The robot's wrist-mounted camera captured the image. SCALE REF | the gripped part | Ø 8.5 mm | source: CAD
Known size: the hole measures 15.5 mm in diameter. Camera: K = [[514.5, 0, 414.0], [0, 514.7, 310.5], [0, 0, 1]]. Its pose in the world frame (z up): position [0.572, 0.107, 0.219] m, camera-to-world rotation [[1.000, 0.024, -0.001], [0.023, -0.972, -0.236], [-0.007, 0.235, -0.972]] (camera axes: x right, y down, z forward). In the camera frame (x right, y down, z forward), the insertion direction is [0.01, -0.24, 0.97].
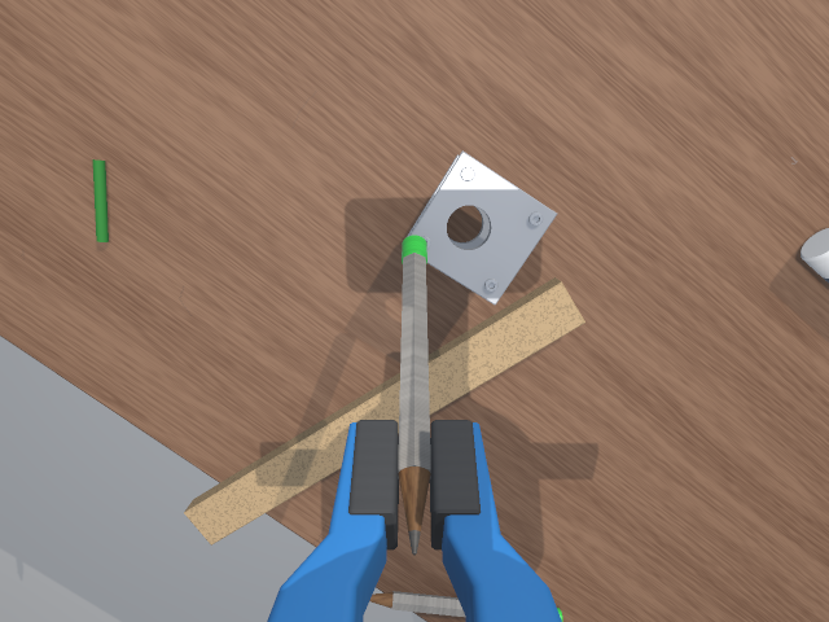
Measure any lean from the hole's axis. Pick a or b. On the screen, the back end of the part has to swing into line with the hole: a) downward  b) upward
b
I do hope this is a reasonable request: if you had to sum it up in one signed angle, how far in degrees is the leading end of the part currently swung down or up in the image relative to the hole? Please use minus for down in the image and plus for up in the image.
+31°
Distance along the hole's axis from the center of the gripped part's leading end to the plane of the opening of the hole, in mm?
Unclear from nearly end-on: roughly 0 to 17 mm. A side view would settle it.
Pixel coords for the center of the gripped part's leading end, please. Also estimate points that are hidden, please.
[414, 243]
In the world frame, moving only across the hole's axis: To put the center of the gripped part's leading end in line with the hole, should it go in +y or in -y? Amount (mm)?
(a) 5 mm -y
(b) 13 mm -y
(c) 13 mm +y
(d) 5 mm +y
d
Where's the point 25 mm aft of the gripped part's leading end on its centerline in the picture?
[414, 293]
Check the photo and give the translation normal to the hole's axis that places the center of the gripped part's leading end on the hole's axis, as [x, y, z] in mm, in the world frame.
[18.7, 5.4, 0.0]
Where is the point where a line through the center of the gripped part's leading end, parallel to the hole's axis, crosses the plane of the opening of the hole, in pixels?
[414, 242]
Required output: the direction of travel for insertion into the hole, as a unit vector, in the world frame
[0.00, 0.00, -1.00]
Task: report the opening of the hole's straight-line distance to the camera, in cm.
18.1 cm
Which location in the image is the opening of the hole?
[468, 228]
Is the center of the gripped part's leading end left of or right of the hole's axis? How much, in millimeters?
19 mm left
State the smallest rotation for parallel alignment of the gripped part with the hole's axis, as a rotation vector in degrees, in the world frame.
[-31, -1, 0]
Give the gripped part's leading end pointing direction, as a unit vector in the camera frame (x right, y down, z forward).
[0.00, -0.71, 0.71]
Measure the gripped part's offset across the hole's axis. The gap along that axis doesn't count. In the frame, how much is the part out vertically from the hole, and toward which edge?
5 mm, toward the bottom edge
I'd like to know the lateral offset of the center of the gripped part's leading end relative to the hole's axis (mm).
19
